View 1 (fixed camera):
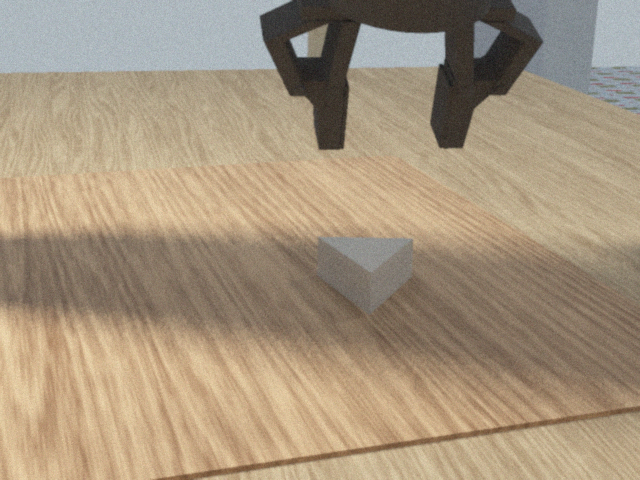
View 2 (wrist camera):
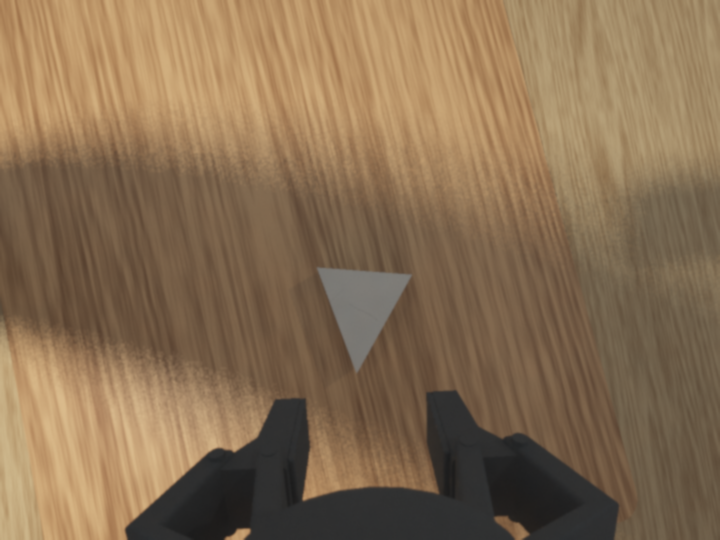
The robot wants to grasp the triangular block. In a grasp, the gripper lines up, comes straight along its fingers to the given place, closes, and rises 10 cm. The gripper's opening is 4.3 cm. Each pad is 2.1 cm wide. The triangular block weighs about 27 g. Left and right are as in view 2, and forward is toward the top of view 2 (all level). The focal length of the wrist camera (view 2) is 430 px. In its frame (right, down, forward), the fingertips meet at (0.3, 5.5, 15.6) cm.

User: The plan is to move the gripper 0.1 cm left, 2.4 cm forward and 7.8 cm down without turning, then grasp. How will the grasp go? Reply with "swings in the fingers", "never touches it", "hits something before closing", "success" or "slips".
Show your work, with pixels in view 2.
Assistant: Open fingertips: (323, 337) and (401, 333)
Their height above the table: 1.1 cm
Way in: clear.
The fingers overlap it by 1.5 cm from their tips.
Width at the pads: 2.6 cm
Once gripped, the pads press on it about 25° from head-on.
Weight: about 27 g
Center of mass: (361, 304)
The pads can hold that.
Answer: success
